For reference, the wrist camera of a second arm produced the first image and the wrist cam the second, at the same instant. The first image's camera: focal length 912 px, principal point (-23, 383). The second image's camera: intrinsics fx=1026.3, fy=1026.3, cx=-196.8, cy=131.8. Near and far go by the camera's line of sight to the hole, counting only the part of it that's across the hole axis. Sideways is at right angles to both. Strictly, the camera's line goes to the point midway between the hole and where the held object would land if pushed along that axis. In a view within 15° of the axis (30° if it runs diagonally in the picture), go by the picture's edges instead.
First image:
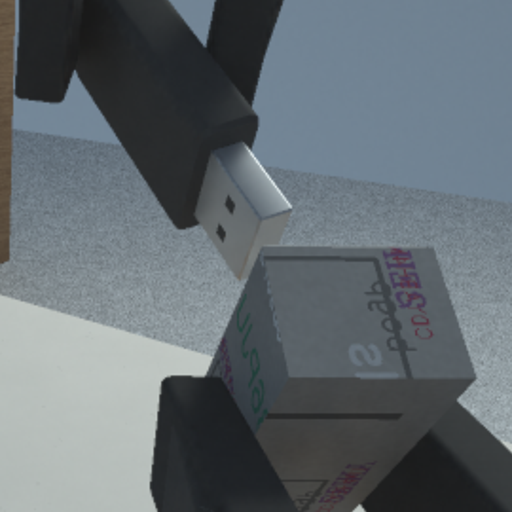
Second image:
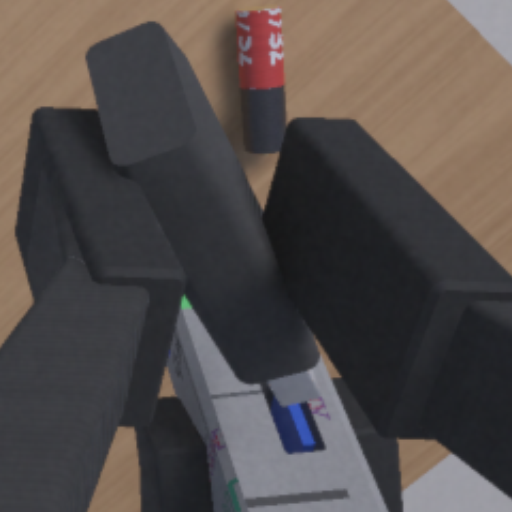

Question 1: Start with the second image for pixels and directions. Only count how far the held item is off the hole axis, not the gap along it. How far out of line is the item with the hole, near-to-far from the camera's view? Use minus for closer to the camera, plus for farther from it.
-2 mm
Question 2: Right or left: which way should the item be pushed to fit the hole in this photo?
It should be pushed to the right.
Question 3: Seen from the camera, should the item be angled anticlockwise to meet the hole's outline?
Yes
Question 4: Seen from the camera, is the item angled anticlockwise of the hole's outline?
No
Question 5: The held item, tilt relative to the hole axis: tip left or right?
right
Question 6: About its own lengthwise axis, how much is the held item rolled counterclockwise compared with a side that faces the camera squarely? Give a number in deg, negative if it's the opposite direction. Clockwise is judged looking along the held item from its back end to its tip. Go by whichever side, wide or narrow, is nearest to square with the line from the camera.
-9
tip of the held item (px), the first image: (264, 247)
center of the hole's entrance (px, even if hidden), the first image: (300, 344)
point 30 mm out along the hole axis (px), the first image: (258, 154)
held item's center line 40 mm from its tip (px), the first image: (121, 42)
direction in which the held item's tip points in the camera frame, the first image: [0.36, 0.80, -0.48]
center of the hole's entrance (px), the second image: (289, 407)
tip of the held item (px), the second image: (286, 357)
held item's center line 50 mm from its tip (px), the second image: (137, 91)
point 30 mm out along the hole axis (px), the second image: (322, 262)
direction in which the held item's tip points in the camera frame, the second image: [0.54, 0.60, 0.59]
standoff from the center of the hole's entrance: 14 mm
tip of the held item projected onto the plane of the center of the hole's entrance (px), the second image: (273, 416)
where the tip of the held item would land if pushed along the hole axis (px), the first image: (284, 339)
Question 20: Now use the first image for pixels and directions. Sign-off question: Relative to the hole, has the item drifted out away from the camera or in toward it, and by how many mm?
In toward the camera, 2 mm
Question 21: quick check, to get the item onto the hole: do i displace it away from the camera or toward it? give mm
away from the camera, 2 mm
